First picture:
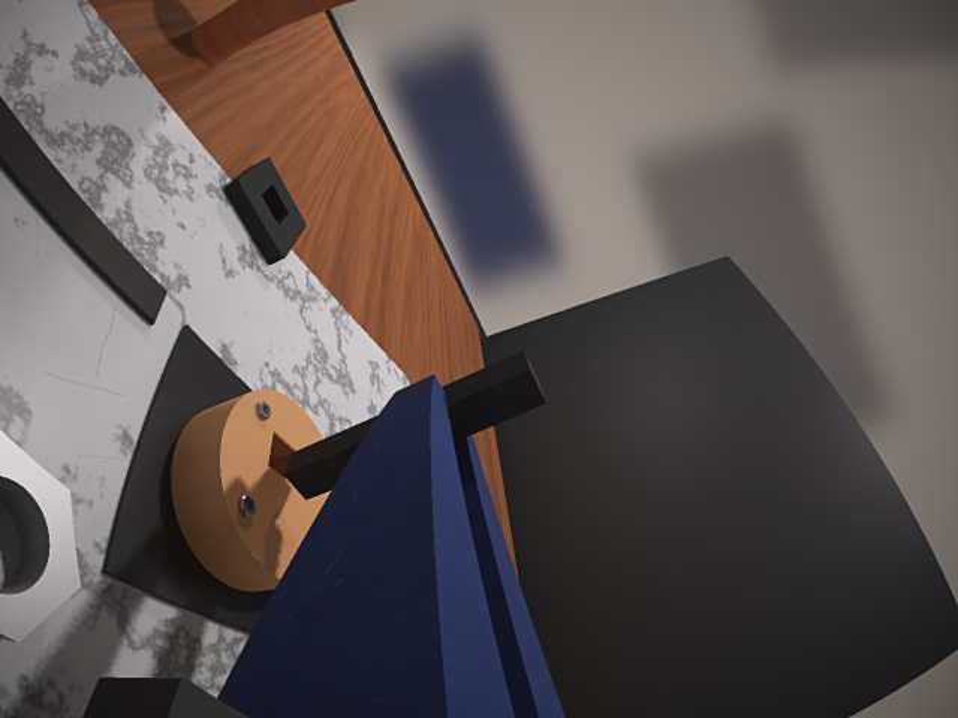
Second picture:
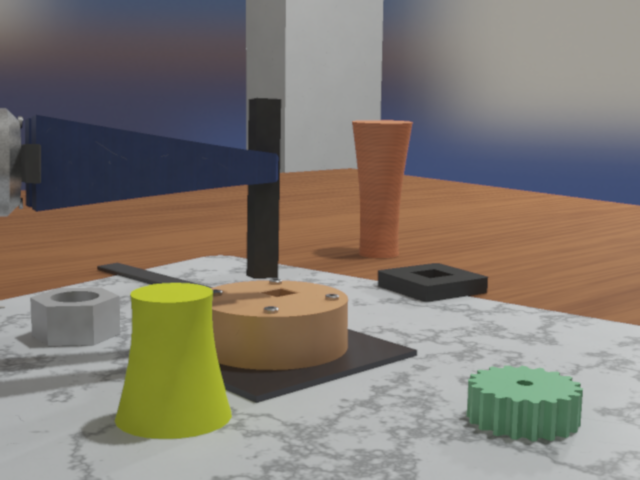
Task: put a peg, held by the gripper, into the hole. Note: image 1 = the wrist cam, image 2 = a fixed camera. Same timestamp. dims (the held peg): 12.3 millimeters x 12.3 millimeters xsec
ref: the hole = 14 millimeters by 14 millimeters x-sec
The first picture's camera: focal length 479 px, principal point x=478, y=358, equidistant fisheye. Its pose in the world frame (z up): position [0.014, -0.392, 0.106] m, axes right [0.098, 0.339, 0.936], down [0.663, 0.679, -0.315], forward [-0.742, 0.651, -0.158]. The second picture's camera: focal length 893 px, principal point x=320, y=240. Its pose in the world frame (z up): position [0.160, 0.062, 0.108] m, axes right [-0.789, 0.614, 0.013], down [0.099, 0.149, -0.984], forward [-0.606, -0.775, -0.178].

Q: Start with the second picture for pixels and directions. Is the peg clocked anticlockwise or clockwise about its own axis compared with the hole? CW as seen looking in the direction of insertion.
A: Clockwise
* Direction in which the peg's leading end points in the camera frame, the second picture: [-0.02, 1.00, 0.08]
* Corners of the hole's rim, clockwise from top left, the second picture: x=258, y=291, x=280, y=287, x=298, y=292, x=276, y=297
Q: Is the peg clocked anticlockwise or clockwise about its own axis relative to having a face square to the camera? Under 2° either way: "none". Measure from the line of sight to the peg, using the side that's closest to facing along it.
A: Anticlockwise
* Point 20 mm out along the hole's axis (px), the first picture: x=328, y=444
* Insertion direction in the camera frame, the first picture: [-0.94, 0.32, 0.16]
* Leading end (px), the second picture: x=262, y=277
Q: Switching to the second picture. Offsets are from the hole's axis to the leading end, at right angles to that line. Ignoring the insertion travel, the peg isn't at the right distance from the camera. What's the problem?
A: It's too close to the camera.
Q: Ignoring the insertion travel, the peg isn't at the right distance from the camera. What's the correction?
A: Move it farther from the camera.
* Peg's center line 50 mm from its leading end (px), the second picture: x=263, y=173
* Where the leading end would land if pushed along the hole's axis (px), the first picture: x=279, y=481
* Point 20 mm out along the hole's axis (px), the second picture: x=279, y=252
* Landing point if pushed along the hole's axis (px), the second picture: x=262, y=295
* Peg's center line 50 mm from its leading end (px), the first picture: x=426, y=423
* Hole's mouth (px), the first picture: x=283, y=458
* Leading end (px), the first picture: x=299, y=476
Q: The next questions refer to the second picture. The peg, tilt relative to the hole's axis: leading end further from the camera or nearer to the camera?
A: Nearer
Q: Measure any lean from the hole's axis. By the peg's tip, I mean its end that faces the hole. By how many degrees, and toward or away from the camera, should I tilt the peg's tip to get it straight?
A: 5 degrees, away from the camera.
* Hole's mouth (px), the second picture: x=278, y=292
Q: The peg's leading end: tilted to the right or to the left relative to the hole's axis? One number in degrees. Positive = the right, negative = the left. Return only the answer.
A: -1
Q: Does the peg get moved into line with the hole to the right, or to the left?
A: right
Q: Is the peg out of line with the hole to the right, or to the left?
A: left
